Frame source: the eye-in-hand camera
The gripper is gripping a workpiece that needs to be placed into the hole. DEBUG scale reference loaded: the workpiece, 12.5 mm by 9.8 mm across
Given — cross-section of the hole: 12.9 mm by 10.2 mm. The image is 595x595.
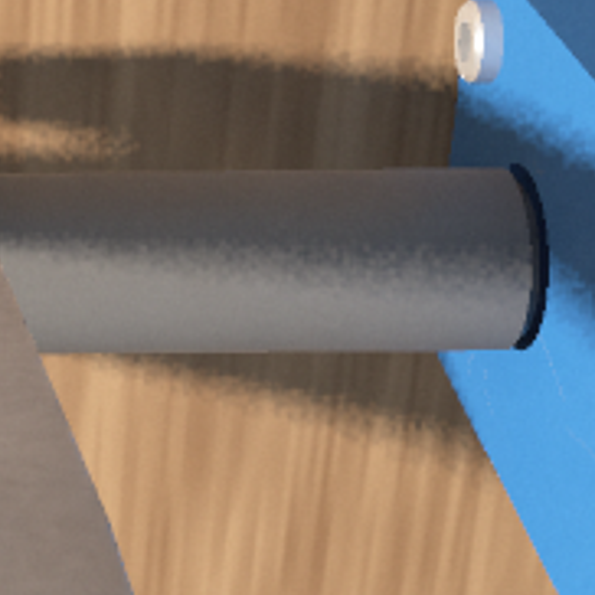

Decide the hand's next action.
It's lined up and straight, so push it straight in.
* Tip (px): [514, 258]
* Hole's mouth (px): [516, 256]
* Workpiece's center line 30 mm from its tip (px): [76, 262]
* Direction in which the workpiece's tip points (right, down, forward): [1.00, -0.01, -0.02]
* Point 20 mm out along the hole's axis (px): [224, 260]
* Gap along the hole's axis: 0.2 mm
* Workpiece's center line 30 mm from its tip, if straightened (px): [76, 265]
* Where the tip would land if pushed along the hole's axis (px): [516, 258]
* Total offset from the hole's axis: 0.1 mm
